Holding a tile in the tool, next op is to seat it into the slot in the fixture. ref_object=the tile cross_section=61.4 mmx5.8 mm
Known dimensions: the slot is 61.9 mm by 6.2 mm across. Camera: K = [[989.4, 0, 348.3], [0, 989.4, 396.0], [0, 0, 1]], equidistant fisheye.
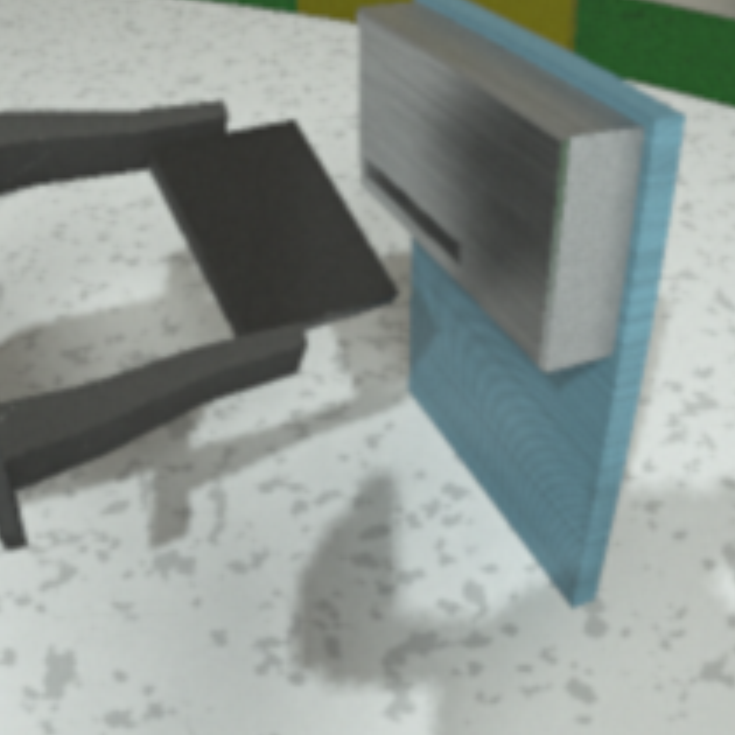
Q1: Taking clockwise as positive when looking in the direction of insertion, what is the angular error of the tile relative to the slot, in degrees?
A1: 32°
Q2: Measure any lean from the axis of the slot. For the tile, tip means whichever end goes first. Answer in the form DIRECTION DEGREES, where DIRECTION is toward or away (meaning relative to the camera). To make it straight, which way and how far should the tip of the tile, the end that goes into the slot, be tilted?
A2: toward 15
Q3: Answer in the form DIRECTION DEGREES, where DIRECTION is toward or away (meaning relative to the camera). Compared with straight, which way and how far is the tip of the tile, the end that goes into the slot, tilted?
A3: away 15
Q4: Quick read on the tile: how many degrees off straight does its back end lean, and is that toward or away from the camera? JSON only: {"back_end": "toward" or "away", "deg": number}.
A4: {"back_end": "toward", "deg": 15}
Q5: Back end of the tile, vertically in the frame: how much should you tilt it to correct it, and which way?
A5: 3°, up
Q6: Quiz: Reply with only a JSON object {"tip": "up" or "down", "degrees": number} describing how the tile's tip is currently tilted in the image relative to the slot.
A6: {"tip": "up", "degrees": 3}
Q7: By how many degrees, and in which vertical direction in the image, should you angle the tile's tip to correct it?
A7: 3° down
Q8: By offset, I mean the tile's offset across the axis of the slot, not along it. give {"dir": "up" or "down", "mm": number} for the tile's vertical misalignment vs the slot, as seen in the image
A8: {"dir": "up", "mm": 3.0}
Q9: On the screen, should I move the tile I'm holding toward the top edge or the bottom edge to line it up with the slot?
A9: bottom
